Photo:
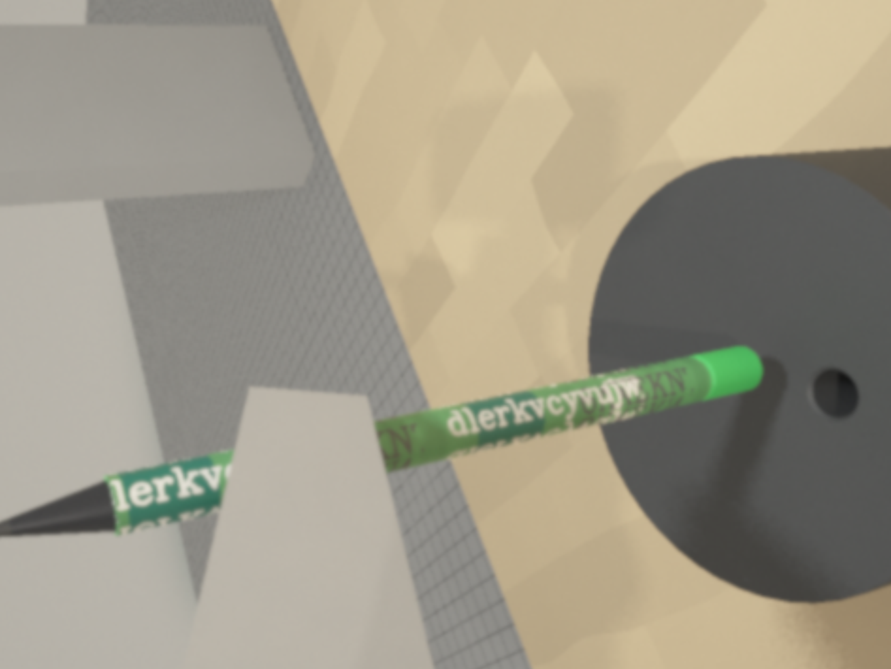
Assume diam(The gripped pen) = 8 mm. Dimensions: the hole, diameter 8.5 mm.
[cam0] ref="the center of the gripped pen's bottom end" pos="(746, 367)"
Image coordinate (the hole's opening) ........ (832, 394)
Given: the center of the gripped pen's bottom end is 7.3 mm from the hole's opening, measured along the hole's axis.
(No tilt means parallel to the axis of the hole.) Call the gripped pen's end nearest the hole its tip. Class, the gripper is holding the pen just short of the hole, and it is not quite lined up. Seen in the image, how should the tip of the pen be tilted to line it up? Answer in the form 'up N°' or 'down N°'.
down 2°
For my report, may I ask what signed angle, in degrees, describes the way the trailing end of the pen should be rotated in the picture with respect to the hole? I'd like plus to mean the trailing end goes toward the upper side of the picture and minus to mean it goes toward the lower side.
+2°
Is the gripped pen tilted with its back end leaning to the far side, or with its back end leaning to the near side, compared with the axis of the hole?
near side
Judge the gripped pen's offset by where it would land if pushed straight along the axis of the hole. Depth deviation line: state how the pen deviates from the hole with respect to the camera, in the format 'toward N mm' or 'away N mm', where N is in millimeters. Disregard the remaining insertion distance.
away 9.4 mm
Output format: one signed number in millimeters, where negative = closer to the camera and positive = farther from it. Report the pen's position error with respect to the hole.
9.4
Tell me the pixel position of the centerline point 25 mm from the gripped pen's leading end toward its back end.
(640, 390)
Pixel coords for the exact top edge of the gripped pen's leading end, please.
(741, 351)
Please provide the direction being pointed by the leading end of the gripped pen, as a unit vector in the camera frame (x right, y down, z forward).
[0.91, -0.15, 0.38]
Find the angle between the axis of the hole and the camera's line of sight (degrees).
39°
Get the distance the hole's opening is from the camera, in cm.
17.3 cm
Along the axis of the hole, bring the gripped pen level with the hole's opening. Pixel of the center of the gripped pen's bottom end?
(775, 362)
